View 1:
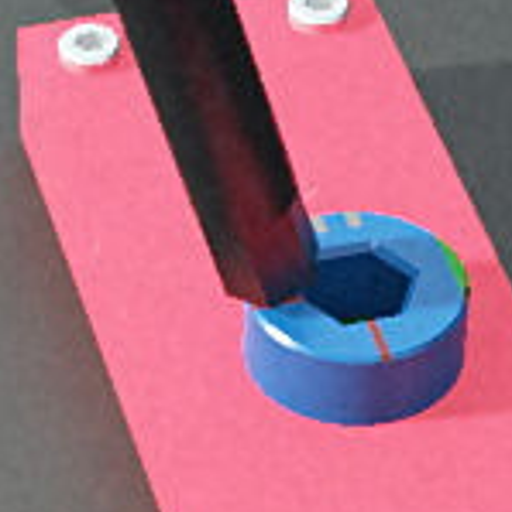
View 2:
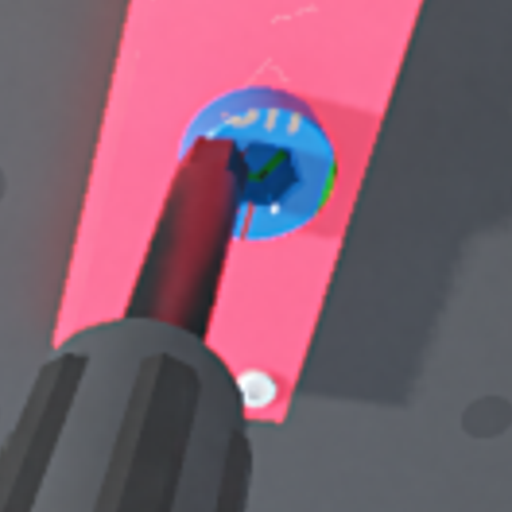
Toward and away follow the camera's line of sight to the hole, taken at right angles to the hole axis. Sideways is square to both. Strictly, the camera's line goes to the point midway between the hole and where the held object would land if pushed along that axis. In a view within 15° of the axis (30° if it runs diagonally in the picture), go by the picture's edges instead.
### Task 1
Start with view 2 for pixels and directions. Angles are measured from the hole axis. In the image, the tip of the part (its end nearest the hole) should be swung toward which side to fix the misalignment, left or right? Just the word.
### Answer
left
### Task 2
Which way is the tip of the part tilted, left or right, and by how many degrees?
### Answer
Right, 14 degrees
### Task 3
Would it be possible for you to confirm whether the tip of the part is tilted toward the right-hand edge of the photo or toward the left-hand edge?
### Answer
It is tilted toward the right-hand edge.
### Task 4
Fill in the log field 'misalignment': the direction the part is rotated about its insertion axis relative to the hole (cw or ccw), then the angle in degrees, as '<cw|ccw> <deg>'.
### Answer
ccw 10
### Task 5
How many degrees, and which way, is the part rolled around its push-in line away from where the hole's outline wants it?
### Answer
10° counterclockwise.
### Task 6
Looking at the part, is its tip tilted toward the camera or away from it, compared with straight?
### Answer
away
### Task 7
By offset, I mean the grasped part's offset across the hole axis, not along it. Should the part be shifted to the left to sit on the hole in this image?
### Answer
No
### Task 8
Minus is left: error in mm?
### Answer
-4.9 mm
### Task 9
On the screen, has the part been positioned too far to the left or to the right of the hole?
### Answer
It has been positioned too far to the left.
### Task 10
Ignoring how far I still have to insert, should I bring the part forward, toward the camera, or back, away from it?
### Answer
I should bring it back.
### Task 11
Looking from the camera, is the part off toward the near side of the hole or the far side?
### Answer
Near side
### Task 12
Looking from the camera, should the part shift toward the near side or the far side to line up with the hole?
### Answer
Far side
